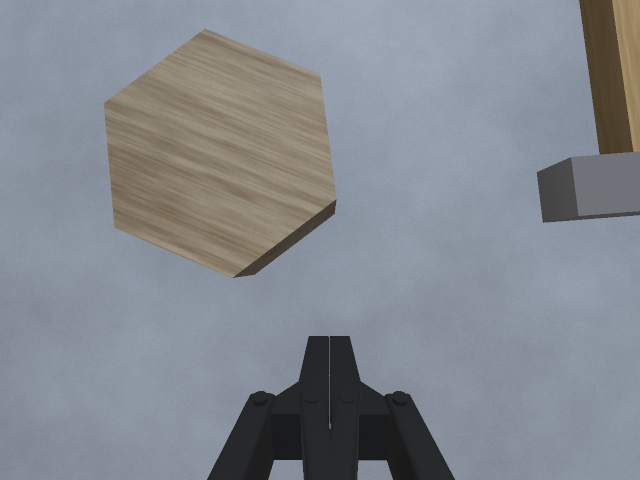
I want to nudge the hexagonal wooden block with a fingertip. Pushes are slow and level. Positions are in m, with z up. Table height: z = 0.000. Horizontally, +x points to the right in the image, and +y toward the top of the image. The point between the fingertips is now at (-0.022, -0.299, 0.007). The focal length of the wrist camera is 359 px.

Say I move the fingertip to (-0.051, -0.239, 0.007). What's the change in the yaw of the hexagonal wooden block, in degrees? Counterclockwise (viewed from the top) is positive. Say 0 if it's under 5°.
0
